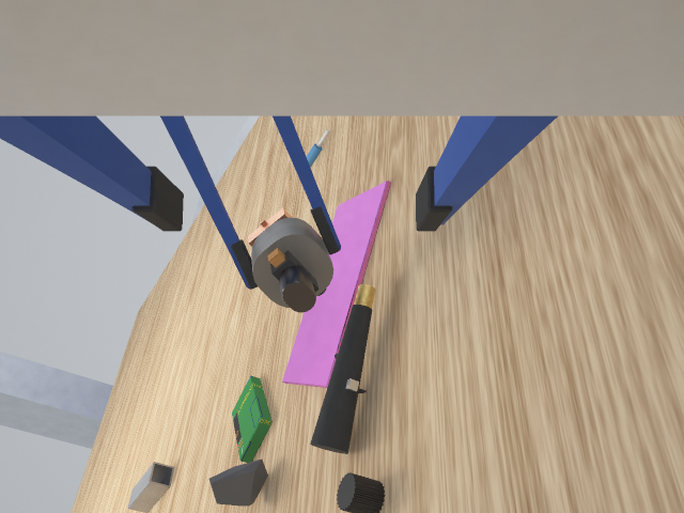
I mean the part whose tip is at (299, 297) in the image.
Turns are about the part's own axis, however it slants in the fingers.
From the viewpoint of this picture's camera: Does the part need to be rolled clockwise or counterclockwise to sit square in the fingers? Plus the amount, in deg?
Clockwise, 17°
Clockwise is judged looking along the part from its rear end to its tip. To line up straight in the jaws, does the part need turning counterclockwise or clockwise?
Counterclockwise
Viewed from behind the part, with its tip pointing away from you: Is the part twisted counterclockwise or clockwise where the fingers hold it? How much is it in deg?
Clockwise, 17°
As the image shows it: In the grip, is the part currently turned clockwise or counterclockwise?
Counterclockwise
